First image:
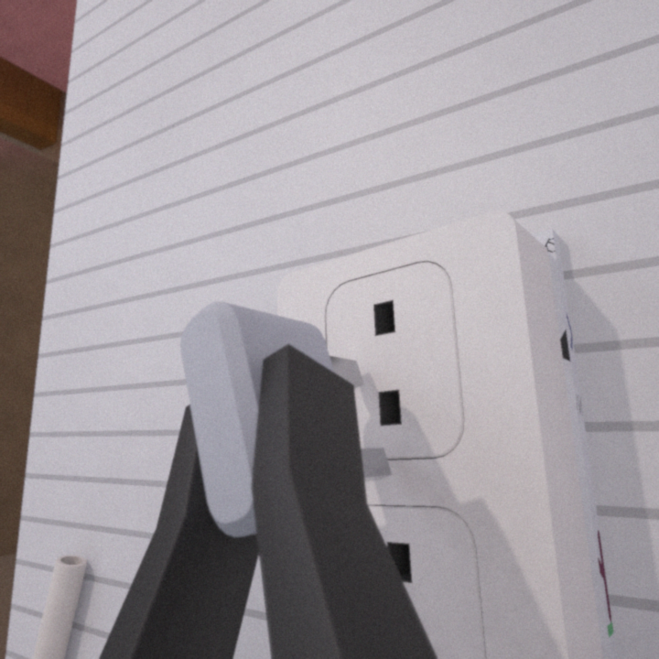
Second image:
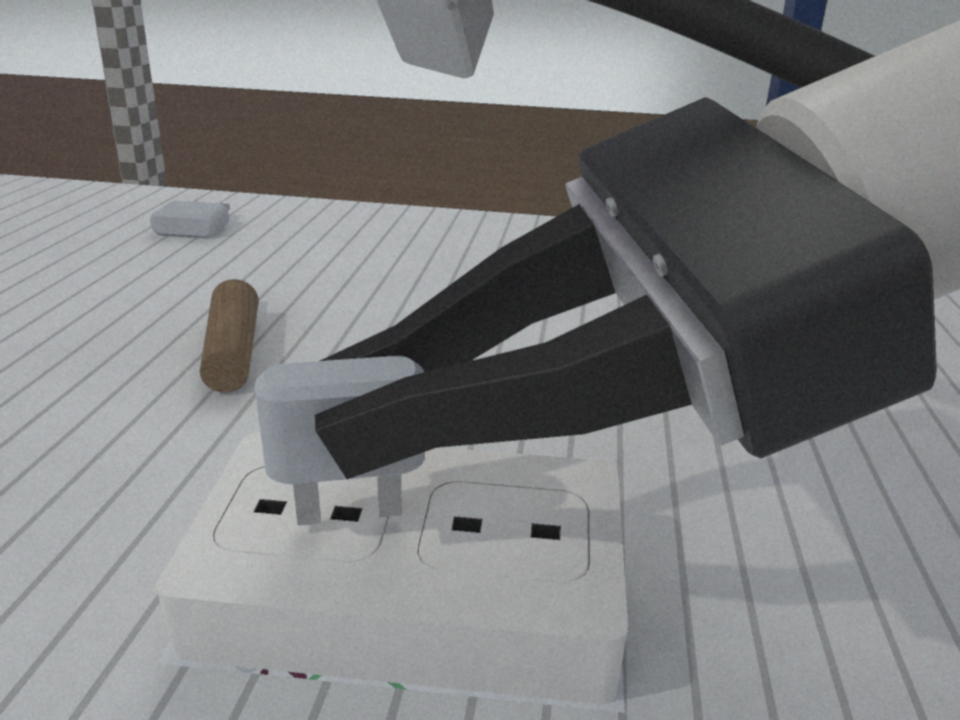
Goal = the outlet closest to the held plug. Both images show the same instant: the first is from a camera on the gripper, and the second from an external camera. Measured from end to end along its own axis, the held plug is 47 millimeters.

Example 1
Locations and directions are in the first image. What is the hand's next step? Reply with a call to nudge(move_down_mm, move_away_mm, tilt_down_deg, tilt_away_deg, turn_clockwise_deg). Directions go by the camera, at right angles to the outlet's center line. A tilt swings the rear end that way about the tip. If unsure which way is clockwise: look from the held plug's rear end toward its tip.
nudge(-13.9, -1.4, 0, 0, 16)
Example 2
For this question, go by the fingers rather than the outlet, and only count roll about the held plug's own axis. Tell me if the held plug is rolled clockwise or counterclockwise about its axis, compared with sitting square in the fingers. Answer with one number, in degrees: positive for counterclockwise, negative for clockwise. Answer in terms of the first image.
0.1
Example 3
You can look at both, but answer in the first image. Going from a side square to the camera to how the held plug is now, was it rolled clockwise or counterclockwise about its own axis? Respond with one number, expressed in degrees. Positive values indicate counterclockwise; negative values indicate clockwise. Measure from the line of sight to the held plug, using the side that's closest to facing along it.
22.7
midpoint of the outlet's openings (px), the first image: (386, 362)
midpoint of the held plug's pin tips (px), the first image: (368, 418)
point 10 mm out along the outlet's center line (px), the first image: (363, 357)
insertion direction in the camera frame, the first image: [0.61, 0.16, 0.78]
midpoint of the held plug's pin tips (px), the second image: (350, 516)
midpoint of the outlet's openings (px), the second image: (308, 510)
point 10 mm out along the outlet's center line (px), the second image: (305, 482)
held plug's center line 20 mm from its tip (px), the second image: (346, 459)
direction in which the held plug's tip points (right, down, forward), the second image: [-0.04, 0.85, 0.52]
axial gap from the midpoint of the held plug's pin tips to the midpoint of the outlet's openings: 2.9 mm
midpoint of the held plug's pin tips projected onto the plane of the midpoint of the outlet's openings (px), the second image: (350, 524)
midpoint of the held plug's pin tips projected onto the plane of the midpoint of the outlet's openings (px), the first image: (374, 418)
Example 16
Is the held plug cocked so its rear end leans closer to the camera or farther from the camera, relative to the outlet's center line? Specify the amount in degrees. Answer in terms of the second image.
0.3 deg closer
